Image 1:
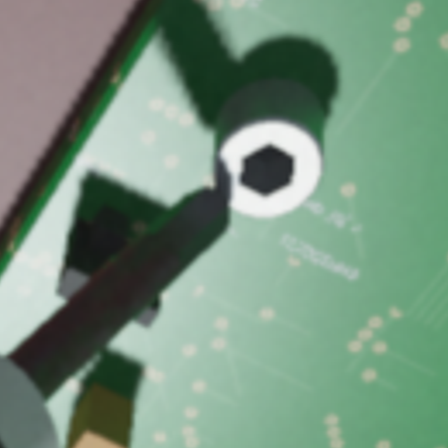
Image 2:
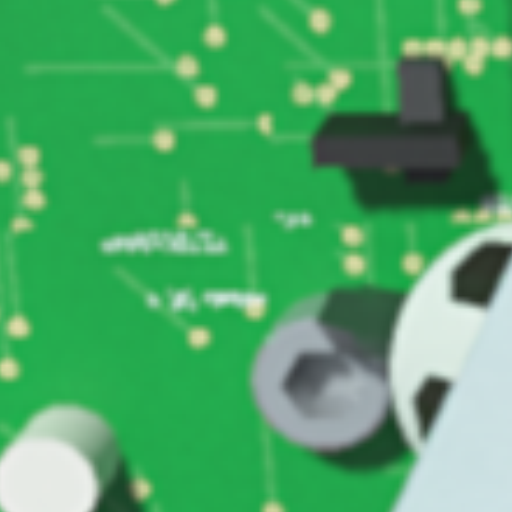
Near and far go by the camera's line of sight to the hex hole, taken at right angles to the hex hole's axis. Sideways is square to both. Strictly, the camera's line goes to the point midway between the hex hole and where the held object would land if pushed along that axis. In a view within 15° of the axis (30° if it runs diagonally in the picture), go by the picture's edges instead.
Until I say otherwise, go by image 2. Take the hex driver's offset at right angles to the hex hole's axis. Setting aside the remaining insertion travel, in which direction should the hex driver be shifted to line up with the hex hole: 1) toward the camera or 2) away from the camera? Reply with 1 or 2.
2

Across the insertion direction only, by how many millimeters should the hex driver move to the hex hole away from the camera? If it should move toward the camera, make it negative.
+5.5 mm

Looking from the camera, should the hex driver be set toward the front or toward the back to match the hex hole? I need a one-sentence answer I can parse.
It should be set toward the back.

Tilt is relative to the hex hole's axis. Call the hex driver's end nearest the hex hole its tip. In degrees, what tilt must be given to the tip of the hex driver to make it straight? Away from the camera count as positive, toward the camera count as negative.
-20°

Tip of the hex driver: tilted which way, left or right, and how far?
15° to the left

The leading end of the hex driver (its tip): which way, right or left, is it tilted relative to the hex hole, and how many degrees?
Left, 15°
